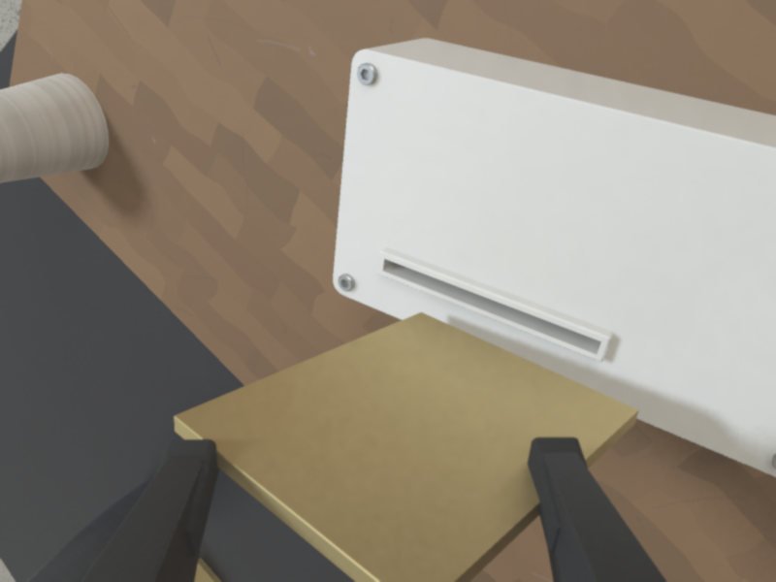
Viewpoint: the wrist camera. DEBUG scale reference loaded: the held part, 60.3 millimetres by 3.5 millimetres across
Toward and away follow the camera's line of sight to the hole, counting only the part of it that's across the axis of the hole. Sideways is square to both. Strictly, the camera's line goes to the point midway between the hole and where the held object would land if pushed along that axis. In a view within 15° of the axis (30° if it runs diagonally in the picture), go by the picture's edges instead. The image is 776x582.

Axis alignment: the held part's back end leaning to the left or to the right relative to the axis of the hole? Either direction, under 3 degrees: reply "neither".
left
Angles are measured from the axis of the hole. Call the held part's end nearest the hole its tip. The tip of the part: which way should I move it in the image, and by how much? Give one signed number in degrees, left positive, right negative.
13°
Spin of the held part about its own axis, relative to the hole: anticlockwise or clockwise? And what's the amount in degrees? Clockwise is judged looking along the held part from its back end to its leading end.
6 degrees anticlockwise
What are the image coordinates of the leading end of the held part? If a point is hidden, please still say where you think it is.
[517, 361]
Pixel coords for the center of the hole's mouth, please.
[483, 303]
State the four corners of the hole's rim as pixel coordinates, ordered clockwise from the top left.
[384, 258], [601, 341], [596, 354], [382, 270]
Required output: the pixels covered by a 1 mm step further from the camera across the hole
3.2
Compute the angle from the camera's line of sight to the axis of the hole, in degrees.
34
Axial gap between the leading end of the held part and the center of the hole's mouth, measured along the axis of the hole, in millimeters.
10 mm
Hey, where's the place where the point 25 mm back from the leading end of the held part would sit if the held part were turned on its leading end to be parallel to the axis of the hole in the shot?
[475, 416]
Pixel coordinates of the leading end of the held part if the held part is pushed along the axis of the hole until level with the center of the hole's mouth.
[531, 342]
